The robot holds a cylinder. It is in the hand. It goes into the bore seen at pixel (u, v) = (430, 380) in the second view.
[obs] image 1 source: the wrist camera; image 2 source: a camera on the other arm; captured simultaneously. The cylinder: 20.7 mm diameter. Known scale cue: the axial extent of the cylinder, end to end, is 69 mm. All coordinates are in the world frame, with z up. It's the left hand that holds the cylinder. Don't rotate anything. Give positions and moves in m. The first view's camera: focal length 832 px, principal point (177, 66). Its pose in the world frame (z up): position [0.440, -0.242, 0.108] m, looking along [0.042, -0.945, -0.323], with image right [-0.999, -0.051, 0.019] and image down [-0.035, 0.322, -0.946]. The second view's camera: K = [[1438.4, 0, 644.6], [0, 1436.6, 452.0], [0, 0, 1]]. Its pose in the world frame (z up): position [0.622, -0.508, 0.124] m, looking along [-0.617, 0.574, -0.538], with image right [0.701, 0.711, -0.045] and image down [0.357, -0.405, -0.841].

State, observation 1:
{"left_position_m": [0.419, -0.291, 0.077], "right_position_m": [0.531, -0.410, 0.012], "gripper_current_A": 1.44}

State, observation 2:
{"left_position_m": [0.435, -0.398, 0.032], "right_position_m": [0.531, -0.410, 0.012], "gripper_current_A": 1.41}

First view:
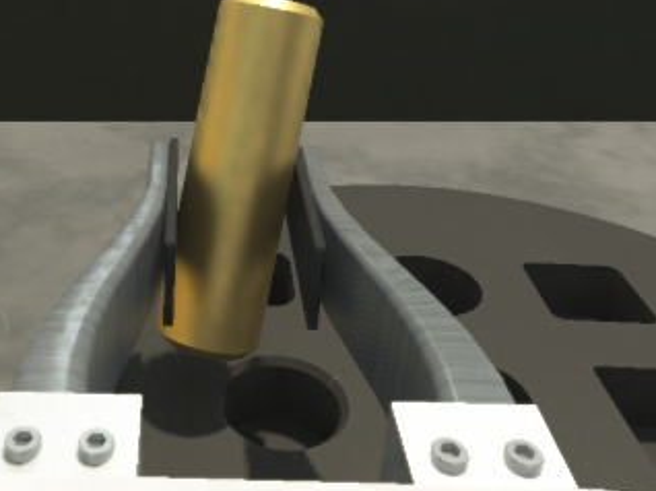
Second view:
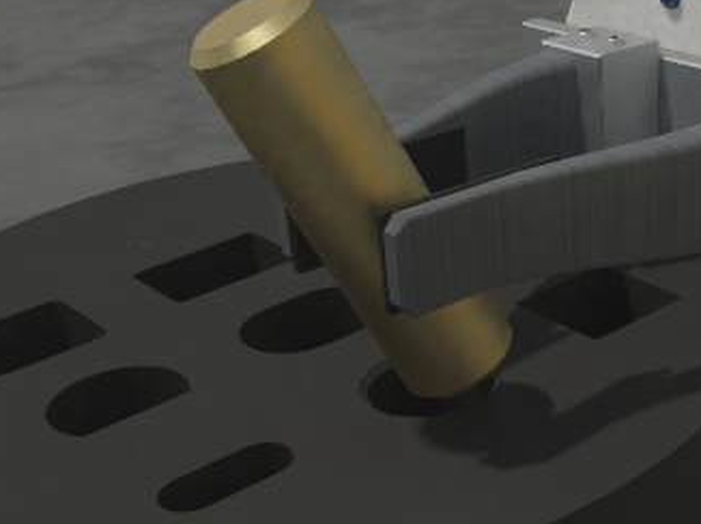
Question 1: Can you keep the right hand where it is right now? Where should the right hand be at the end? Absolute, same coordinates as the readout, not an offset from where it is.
[0.531, -0.410, 0.012]
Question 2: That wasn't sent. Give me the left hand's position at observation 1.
[0.419, -0.291, 0.077]
